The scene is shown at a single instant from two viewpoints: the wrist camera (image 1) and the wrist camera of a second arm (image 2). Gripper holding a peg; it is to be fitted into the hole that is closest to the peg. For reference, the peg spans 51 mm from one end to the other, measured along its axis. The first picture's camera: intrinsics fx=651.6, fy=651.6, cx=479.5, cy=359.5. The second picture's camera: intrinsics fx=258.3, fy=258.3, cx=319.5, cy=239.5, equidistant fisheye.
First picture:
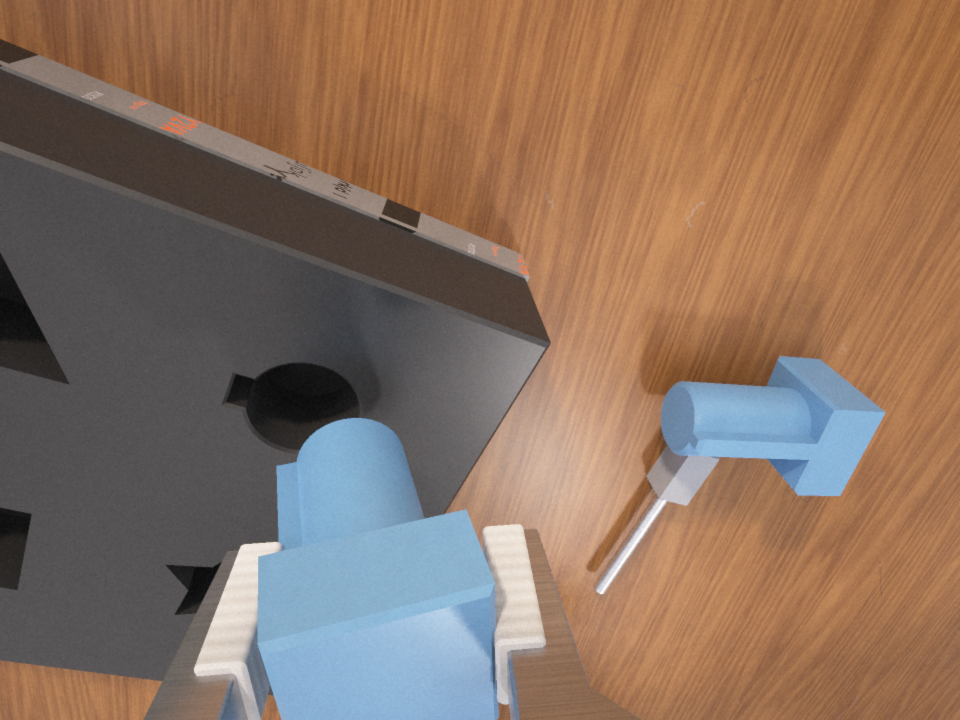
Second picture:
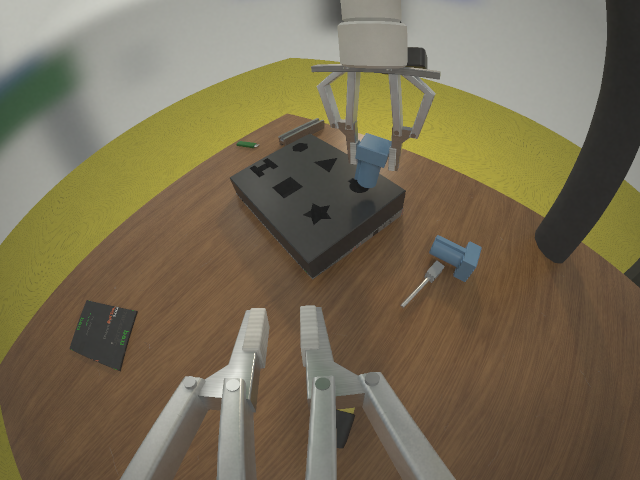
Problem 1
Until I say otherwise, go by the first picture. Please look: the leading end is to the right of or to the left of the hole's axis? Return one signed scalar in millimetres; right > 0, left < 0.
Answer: 10.2

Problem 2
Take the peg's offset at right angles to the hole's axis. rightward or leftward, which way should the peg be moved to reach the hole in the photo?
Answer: leftward
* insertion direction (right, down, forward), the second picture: [0.11, 0.59, 0.80]
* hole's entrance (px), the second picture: [359, 185]
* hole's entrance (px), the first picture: [303, 410]
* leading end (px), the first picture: [350, 458]

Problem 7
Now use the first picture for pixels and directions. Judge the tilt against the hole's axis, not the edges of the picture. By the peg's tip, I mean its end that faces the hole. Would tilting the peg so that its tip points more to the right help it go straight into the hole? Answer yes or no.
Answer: yes
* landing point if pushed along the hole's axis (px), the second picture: [366, 190]
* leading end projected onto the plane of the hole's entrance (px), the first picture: [352, 423]

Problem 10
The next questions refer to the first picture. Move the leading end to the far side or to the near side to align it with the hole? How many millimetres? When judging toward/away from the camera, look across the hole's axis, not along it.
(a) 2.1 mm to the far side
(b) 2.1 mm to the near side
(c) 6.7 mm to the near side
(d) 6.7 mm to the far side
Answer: b

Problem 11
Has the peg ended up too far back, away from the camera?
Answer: Yes
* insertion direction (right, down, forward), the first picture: [-0.12, -0.56, 0.82]

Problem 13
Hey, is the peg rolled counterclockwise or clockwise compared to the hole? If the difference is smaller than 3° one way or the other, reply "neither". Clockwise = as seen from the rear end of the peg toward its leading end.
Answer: counterclockwise

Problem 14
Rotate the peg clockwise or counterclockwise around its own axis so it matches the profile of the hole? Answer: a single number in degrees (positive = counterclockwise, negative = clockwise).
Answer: -27
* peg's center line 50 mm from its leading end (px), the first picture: [393, 685]
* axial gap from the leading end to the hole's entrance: 11.1 mm
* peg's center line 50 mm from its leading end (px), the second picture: [376, 143]
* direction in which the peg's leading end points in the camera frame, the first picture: [-0.28, -0.48, 0.83]
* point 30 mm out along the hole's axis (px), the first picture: [285, 521]
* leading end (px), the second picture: [366, 182]

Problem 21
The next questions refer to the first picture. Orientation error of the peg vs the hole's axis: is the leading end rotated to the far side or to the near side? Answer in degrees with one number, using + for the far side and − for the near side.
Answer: 6

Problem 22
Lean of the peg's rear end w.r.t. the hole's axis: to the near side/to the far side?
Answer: near side
